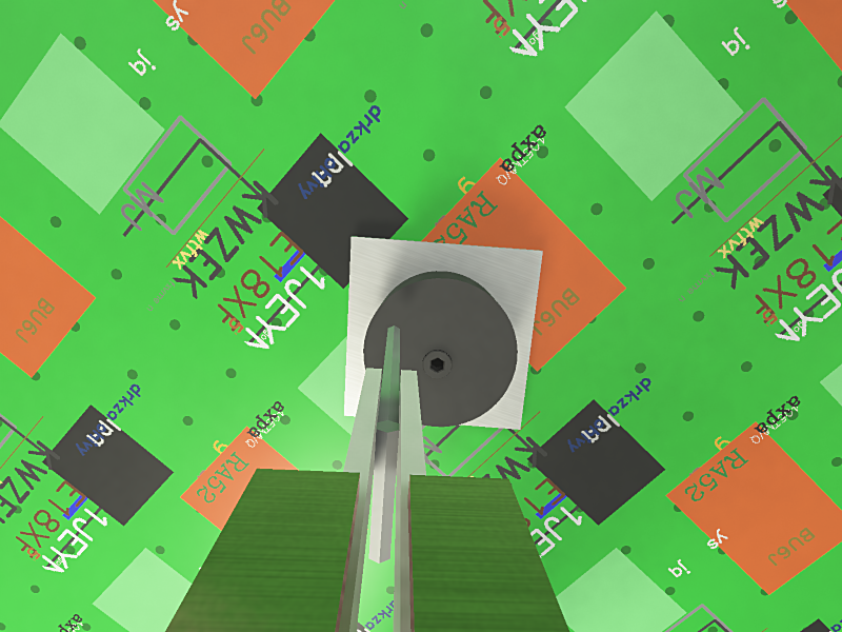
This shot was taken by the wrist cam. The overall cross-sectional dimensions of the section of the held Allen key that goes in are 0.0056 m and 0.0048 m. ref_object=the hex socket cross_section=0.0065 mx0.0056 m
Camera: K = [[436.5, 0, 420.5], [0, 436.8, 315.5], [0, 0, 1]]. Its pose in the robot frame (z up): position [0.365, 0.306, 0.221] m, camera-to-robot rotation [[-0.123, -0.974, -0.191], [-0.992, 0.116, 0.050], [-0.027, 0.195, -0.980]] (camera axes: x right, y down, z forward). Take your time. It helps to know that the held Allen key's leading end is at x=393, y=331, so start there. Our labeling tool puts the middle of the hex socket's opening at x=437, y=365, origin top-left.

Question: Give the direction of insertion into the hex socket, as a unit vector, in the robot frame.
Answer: [0.00, 0.00, -1.00]
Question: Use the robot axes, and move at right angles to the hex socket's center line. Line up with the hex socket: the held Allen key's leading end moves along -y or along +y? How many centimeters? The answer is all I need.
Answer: -y, 1.55 cm
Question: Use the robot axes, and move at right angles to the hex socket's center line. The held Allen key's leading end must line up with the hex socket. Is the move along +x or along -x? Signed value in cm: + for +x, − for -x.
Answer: -1.90
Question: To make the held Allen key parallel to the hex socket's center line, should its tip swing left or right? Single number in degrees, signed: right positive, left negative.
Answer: 4
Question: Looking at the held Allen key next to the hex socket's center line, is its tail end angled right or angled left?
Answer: right
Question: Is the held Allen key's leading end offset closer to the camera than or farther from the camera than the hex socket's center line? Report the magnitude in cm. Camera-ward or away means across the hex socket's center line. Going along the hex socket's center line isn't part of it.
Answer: closer, 1.44 cm
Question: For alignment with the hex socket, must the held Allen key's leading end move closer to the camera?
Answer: no
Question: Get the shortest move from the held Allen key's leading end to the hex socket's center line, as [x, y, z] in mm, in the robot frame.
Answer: [-19.0, -15.5, 0.0]
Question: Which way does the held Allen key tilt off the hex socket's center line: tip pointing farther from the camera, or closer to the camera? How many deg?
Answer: closer, 2 degrees
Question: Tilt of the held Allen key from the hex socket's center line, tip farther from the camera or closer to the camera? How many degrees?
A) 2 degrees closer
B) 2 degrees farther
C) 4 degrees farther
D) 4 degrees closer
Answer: A
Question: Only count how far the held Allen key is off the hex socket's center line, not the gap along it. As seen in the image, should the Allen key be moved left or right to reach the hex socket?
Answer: Right
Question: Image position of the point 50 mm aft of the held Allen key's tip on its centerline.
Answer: x=390, y=378
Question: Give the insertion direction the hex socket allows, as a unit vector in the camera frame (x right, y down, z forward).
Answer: [0.03, -0.20, 0.98]
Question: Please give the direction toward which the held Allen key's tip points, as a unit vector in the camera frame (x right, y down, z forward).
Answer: [-0.04, -0.24, 0.97]
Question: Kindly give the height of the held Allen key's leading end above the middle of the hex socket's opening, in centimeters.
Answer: 0.98 cm
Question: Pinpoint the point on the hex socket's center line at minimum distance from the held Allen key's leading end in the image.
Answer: x=437, y=372
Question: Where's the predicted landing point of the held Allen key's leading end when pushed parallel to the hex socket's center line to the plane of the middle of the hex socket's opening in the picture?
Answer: x=395, y=326
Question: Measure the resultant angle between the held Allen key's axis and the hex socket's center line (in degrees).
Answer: 5 degrees
